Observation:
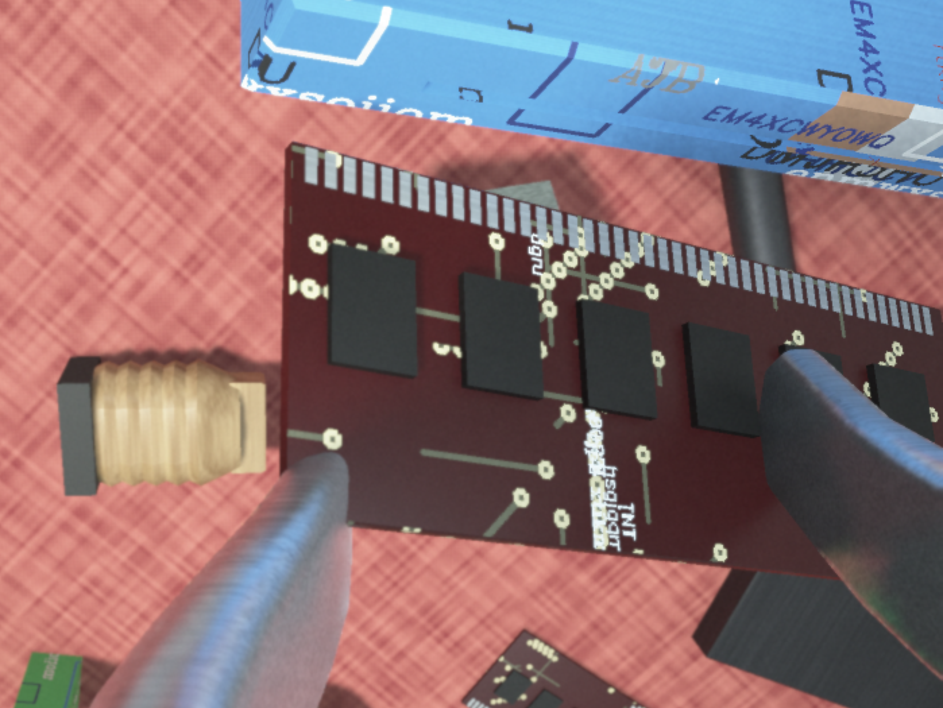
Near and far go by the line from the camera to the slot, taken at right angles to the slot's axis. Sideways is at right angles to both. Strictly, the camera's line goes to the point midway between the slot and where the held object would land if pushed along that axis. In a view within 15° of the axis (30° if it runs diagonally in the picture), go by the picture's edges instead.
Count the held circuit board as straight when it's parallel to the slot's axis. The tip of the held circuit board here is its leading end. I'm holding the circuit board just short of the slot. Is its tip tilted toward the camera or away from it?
Away from the camera.

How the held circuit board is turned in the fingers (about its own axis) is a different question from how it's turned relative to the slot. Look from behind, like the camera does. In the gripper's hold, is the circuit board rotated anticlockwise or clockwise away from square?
It's rotated clockwise by 27 degrees.

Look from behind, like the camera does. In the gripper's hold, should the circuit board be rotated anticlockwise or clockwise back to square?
It should be rotated anticlockwise by 27 degrees.

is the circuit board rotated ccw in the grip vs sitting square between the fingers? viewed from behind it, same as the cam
no

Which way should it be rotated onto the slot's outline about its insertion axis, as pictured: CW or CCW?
CCW

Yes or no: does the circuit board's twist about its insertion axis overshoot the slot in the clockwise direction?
Yes

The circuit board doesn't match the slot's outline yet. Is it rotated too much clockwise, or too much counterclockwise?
It's rotated too much clockwise.

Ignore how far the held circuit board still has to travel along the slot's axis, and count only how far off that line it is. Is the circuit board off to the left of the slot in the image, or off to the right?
It's off to the left.

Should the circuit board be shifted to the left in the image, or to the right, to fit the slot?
It should be shifted to the right.

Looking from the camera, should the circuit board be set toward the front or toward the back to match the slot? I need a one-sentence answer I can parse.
It should be set toward the back.

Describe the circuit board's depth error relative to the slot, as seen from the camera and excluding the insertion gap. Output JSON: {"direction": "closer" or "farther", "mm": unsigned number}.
{"direction": "closer", "mm": 9.4}
